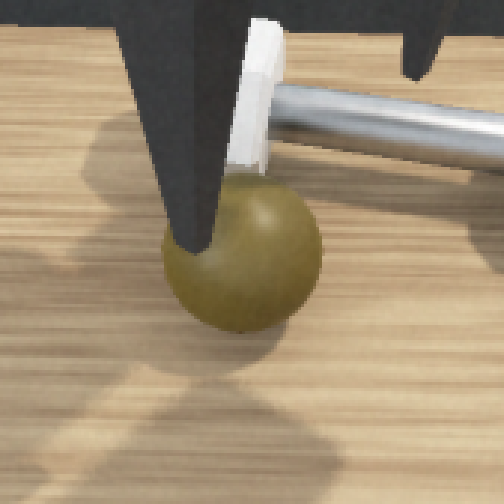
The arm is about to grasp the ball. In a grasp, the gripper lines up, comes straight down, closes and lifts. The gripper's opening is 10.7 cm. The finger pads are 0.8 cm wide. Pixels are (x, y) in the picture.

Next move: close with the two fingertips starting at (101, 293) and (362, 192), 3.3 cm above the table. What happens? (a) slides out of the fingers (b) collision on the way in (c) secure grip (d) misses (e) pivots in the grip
c
